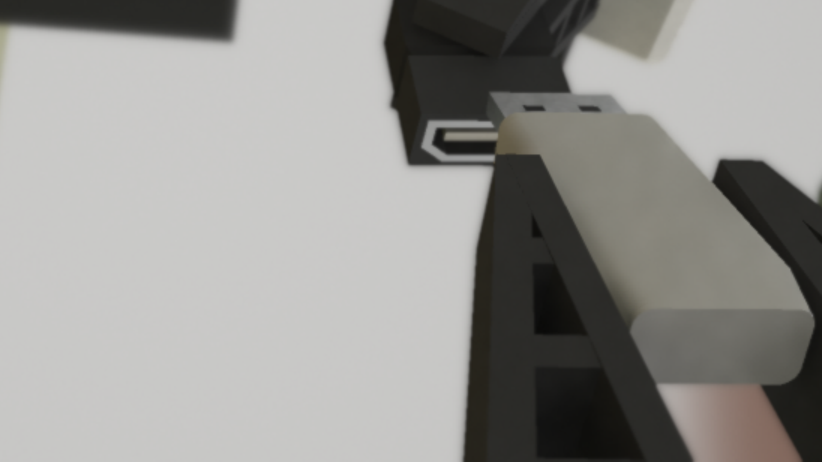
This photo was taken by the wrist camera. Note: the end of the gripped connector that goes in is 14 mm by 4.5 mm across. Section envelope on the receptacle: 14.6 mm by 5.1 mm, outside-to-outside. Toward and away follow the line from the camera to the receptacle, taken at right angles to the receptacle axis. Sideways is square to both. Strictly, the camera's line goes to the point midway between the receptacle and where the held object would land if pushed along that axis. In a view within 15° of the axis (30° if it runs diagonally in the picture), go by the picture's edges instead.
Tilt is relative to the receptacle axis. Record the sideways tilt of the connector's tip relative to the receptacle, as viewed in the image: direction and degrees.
Left, 8°

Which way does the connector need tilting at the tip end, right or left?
Right

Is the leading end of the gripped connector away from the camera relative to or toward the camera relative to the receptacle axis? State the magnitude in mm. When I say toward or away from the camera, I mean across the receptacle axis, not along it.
toward, 6.2 mm

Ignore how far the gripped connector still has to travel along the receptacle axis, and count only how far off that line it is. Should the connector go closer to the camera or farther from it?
Farther

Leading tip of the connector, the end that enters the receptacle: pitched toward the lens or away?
Away

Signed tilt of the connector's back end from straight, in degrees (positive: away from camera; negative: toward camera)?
-19°

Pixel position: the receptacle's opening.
(491, 141)

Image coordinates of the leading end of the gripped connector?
(546, 109)

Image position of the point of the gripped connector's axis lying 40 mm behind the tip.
(699, 322)

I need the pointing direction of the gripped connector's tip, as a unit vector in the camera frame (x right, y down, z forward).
[-0.02, -0.42, 0.91]

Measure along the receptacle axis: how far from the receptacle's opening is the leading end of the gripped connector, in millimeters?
2.6 mm

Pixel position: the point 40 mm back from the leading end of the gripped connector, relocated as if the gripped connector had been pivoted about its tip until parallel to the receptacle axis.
(653, 434)

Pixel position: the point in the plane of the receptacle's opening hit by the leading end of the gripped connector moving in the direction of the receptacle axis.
(541, 93)
